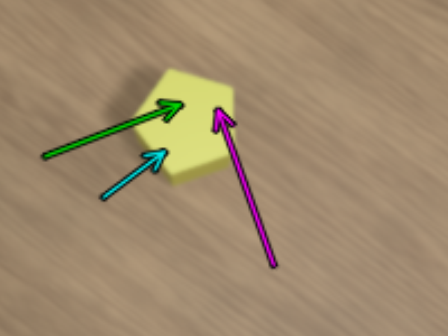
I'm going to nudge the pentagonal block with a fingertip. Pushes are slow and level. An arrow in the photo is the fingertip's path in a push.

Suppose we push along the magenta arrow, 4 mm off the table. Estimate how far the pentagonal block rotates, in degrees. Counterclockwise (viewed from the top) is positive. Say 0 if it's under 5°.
56
